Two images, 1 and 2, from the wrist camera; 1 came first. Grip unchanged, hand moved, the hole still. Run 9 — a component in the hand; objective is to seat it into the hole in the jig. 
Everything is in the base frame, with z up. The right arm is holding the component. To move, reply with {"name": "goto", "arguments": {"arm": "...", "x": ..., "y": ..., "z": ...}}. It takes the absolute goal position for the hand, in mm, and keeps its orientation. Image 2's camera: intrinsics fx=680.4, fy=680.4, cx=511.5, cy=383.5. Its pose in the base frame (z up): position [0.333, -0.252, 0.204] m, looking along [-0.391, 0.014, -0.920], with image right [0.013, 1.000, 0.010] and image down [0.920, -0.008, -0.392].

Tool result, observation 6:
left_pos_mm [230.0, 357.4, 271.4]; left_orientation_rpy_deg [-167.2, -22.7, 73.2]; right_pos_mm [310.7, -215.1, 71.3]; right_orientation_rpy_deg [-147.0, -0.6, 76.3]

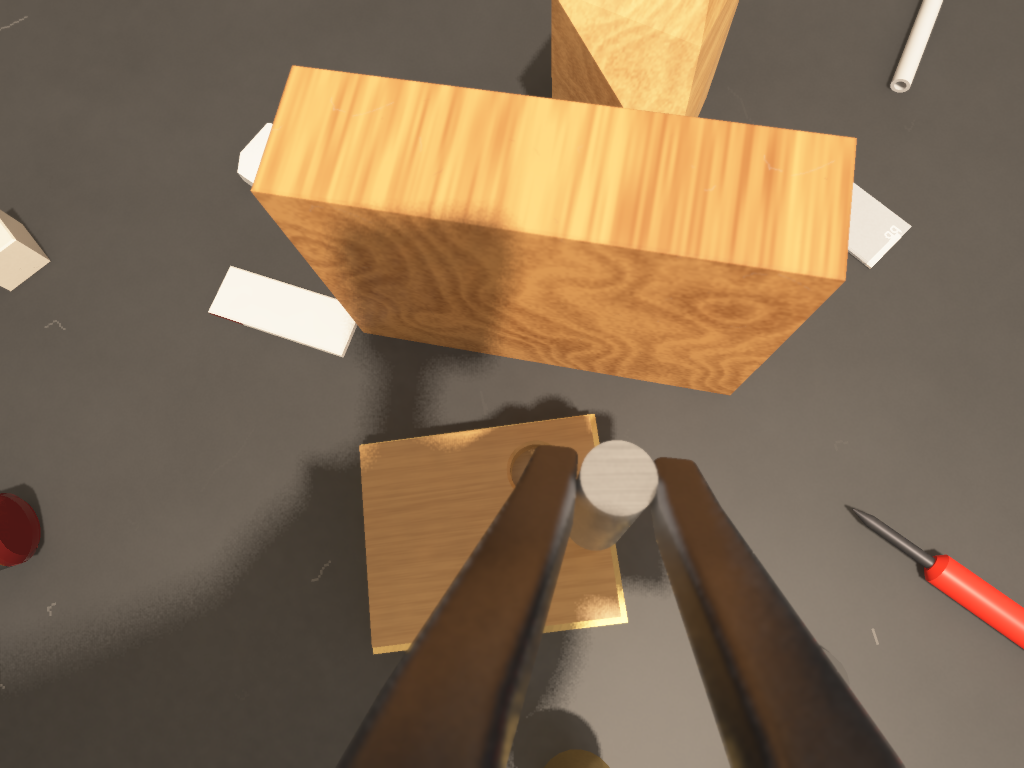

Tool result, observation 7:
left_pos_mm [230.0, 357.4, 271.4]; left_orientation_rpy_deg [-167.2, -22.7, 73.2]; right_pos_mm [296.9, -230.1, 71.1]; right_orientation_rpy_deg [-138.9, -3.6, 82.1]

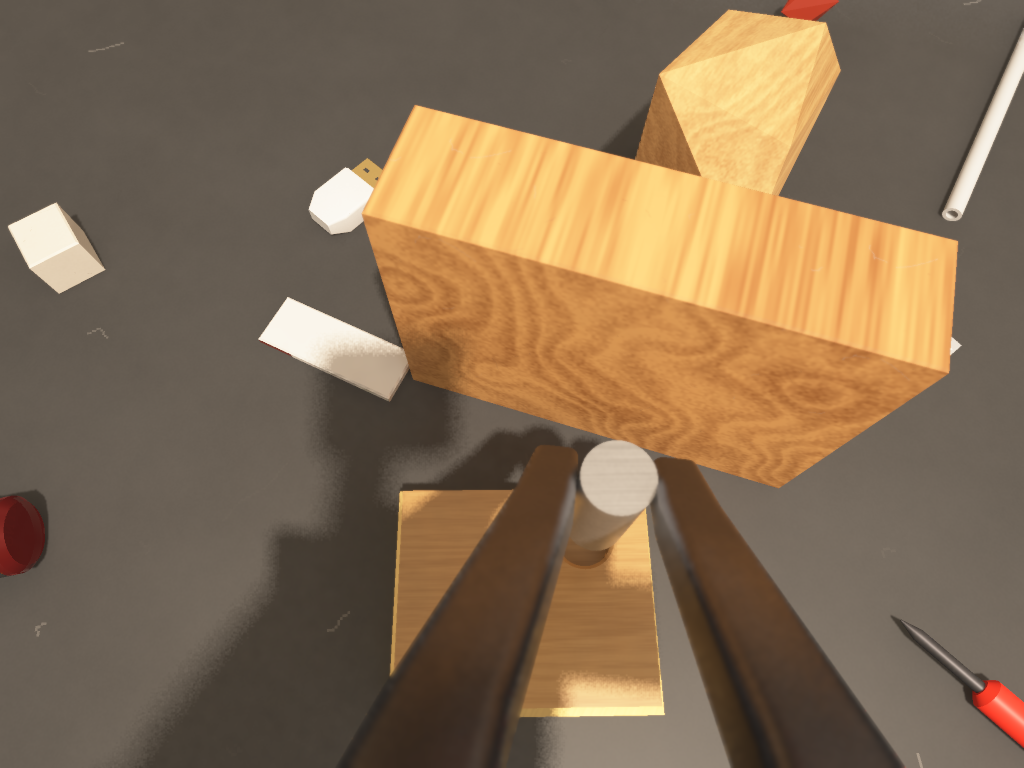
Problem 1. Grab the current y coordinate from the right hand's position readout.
-230.1

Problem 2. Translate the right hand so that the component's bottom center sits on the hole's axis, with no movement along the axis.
{"name": "goto", "arguments": {"arm": "right", "x": 296.9, "y": -230.1, "z": 71.1}}

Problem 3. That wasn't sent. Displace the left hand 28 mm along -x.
{"name": "goto", "arguments": {"arm": "left", "x": 202.0, "y": 357.4, "z": 271.4}}
